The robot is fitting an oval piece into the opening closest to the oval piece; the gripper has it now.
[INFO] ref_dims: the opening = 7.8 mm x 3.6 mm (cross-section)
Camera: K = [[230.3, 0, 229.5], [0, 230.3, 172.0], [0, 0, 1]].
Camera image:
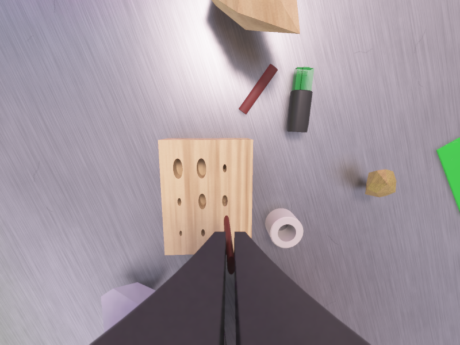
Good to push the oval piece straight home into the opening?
Yes. It's lined up and straight, so push it straight in.
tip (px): (226, 221)
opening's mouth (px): (224, 201)
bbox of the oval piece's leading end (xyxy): [223, 215, 229, 228]
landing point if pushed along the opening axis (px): (224, 201)
